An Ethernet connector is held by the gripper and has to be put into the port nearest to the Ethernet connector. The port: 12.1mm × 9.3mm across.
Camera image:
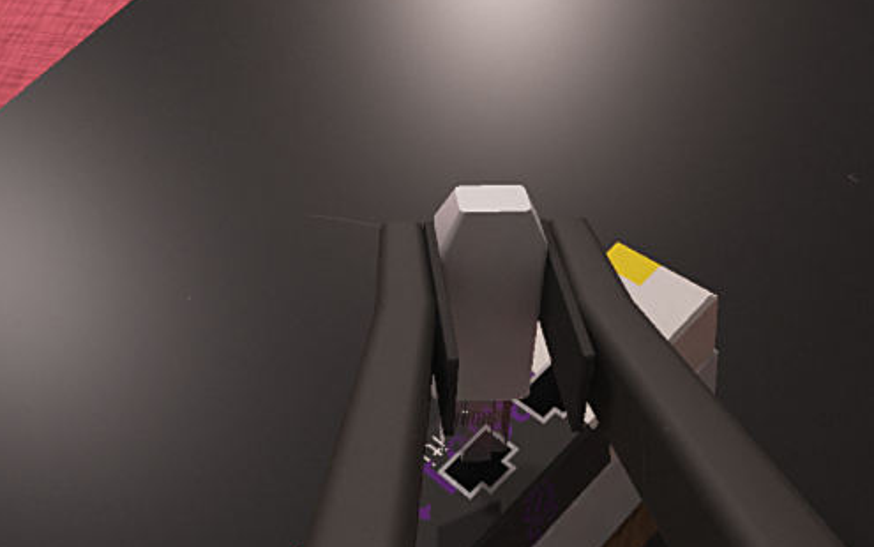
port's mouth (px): [478, 460]
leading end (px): [472, 439]
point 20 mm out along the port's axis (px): [462, 404]
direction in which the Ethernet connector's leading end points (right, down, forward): [0.00, 0.83, 0.56]
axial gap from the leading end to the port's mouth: 9.5 mm
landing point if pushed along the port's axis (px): [479, 465]
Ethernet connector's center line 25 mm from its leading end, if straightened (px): [451, 363]
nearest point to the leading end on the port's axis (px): [471, 435]

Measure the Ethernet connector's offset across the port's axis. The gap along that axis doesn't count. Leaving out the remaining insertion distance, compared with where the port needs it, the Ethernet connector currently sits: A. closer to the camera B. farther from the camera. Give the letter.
A

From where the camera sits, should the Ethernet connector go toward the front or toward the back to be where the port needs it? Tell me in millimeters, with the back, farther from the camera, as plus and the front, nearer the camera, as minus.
+1.0 mm

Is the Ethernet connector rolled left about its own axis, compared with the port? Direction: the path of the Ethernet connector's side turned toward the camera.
yes

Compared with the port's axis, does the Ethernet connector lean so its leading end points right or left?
left

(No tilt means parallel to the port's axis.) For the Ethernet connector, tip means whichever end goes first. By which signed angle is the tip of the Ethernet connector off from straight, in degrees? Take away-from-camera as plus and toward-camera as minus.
-12°
